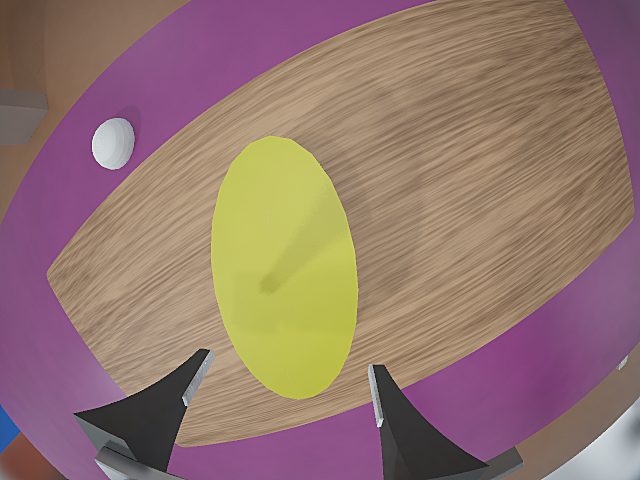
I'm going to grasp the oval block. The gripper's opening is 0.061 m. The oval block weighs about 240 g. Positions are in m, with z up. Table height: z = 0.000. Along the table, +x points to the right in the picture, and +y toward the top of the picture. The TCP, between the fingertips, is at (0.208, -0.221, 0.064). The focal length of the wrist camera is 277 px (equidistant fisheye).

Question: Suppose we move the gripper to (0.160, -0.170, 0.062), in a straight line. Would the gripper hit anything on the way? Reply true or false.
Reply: false

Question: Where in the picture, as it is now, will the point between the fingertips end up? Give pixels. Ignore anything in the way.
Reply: (156, 234)

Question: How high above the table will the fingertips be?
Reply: 0.062 m
